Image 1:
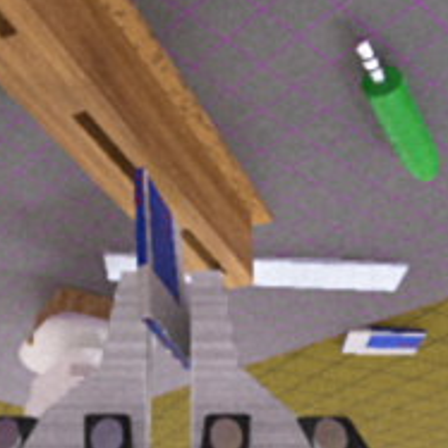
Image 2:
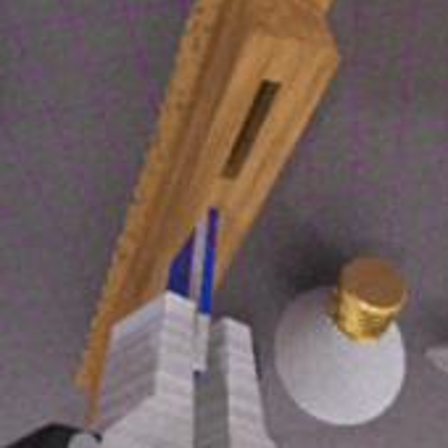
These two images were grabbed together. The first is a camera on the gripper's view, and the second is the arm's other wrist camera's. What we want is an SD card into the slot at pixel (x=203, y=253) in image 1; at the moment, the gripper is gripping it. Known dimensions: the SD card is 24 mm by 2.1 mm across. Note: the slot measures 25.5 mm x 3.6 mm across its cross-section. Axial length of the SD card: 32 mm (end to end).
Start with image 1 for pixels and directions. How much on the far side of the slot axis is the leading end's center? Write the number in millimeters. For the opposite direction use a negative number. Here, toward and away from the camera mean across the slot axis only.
-28
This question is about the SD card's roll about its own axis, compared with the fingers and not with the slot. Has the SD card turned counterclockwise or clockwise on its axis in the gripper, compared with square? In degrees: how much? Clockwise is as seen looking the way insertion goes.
18.6° counterclockwise
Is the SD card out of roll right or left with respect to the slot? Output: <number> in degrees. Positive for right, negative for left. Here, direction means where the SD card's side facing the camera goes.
+7.0
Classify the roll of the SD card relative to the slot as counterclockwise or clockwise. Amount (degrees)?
7.0° clockwise
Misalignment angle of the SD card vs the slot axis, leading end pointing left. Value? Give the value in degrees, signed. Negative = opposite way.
+8.3
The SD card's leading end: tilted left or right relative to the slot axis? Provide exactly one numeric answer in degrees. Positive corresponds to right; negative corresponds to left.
-8.3
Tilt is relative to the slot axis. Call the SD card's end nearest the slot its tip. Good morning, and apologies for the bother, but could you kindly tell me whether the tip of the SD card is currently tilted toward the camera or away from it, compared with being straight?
Away
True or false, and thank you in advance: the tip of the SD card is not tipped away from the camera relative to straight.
False
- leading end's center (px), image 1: [158, 199]
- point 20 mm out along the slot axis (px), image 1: [201, 331]
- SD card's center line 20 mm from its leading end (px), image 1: [164, 282]
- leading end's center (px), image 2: [191, 241]
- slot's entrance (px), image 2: [248, 133]
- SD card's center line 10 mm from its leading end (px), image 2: [185, 282]
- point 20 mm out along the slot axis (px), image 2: [264, 224]
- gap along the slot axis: 3 mm
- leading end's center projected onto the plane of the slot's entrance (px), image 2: [190, 230]
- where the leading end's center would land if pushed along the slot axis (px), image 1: [159, 189]
